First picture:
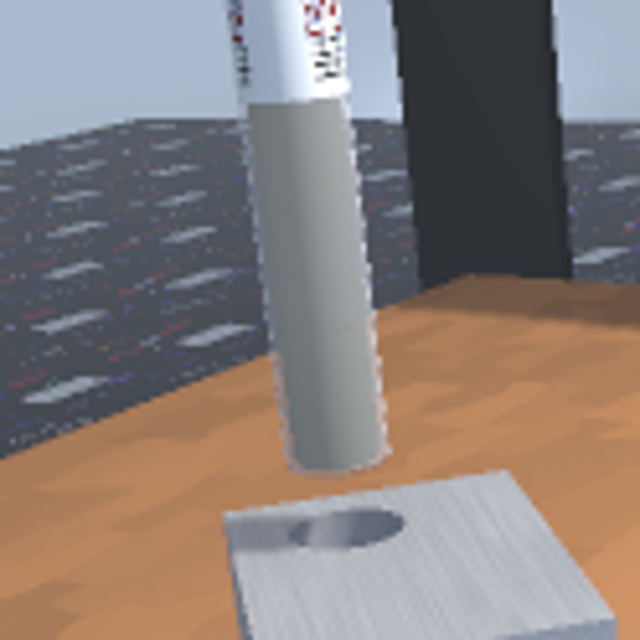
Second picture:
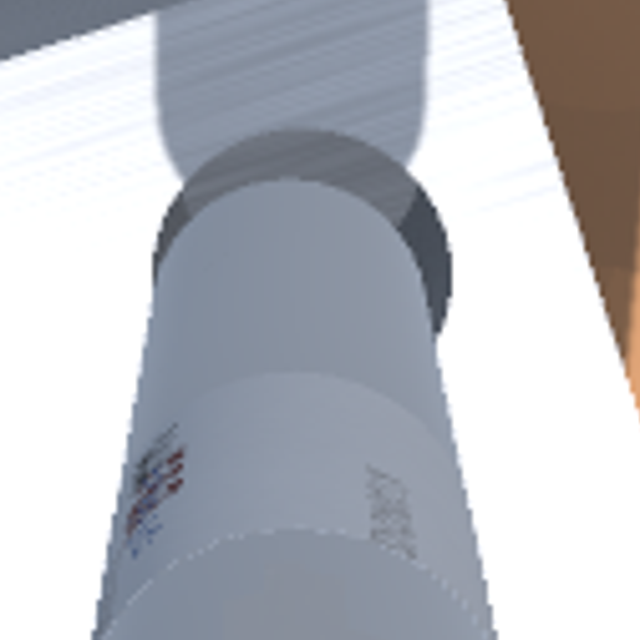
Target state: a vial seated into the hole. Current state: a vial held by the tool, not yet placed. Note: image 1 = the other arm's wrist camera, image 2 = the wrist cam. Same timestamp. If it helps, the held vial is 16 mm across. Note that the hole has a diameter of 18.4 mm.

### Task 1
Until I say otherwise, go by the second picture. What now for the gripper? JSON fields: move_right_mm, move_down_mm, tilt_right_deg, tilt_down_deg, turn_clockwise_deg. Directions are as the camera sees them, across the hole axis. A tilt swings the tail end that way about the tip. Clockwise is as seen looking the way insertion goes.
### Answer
{"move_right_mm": 0.8, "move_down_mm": 0.0, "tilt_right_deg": 0, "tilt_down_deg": 0, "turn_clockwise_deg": 0}
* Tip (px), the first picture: (338, 462)
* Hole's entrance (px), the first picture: (347, 528)
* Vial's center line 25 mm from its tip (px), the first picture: (318, 305)
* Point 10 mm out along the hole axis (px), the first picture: (339, 468)
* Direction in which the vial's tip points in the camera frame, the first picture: [0.08, 0.94, 0.32]
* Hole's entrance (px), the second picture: (302, 276)
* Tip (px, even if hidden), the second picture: (288, 311)
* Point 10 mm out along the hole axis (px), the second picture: (303, 306)
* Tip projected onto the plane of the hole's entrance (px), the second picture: (288, 277)
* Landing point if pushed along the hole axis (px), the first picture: (346, 530)
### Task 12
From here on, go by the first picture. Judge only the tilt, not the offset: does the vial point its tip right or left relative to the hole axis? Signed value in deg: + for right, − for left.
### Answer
0
